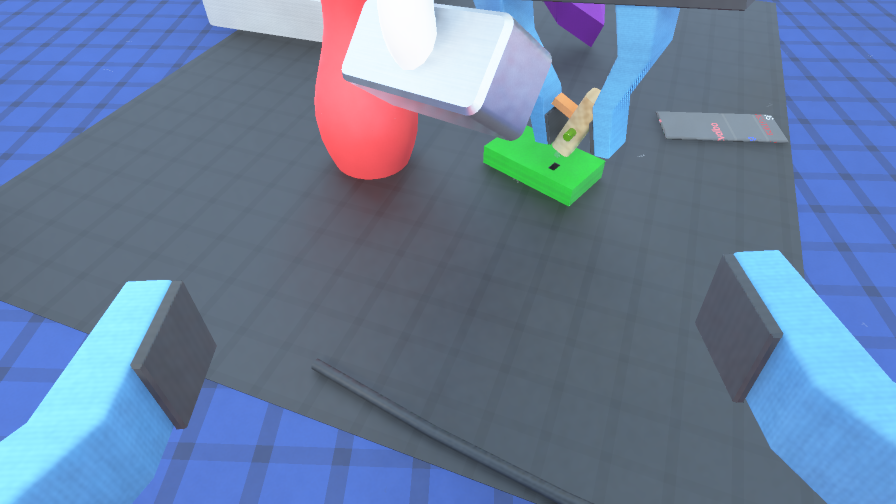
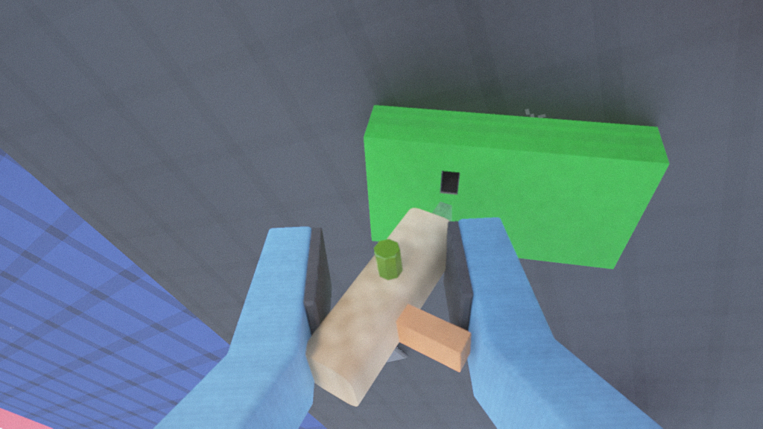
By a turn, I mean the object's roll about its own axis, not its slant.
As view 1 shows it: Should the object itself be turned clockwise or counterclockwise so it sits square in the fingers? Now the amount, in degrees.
clockwise, 5°
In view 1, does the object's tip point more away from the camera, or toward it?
away
